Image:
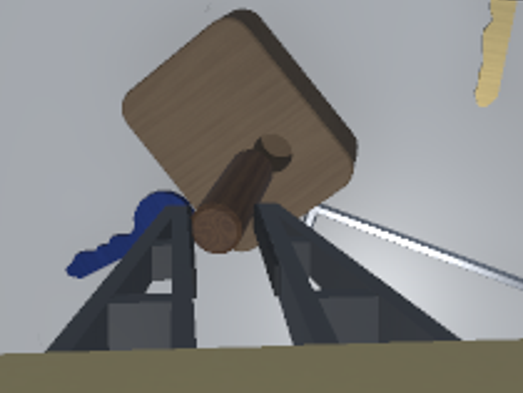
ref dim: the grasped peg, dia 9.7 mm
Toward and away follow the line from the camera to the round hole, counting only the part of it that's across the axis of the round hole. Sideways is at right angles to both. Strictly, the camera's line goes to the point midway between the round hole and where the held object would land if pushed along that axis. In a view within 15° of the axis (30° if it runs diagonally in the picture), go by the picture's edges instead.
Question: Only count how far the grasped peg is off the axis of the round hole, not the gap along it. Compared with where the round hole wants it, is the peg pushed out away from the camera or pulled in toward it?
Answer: Pulled in

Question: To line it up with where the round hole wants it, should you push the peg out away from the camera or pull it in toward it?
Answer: Push out
